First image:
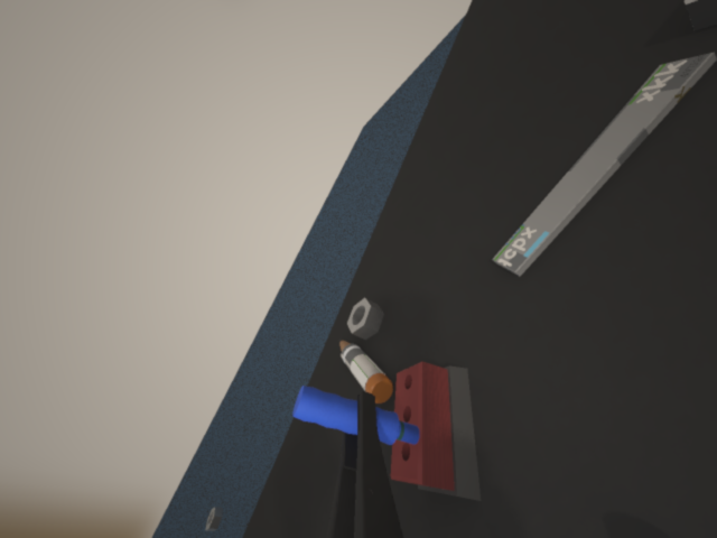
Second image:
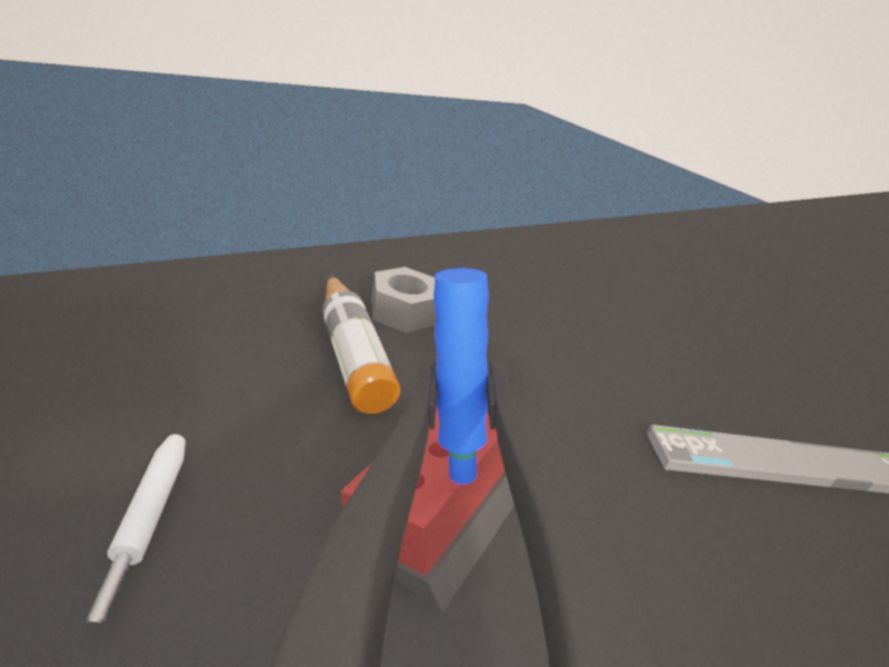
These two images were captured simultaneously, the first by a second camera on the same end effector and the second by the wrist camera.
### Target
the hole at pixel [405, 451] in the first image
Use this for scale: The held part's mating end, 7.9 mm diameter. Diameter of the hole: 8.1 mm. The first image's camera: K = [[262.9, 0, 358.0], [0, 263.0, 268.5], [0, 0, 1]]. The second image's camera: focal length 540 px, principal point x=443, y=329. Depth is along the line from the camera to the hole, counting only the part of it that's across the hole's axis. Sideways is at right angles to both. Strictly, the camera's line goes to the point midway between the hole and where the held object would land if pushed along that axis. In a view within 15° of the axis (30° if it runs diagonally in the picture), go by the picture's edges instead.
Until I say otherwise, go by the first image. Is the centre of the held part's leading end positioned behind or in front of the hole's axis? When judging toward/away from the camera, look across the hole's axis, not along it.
in front
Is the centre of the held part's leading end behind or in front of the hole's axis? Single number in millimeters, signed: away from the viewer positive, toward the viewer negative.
-13.1
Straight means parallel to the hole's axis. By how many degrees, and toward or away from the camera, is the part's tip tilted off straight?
2 degrees, toward the camera.
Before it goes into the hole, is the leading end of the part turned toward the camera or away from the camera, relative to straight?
toward
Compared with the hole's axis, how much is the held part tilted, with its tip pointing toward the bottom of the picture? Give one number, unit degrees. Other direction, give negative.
2
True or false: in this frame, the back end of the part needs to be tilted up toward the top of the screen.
False
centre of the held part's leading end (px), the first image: x=415, y=435
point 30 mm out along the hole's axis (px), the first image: x=351, y=438
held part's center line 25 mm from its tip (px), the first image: x=368, y=421
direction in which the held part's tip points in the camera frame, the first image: [0.91, 0.37, 0.18]
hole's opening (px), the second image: x=410, y=480
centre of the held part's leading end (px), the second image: x=462, y=475
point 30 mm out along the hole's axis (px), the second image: x=405, y=392
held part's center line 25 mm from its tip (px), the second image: x=462, y=398
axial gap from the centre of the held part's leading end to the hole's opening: 3.4 mm
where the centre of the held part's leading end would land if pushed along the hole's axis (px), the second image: x=462, y=485
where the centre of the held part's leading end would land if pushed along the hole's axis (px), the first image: x=421, y=436
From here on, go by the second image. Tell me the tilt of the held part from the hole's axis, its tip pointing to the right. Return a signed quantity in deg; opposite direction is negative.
0
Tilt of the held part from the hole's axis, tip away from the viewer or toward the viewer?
toward
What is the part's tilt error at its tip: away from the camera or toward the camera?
The tip is off by 2° toward the camera.
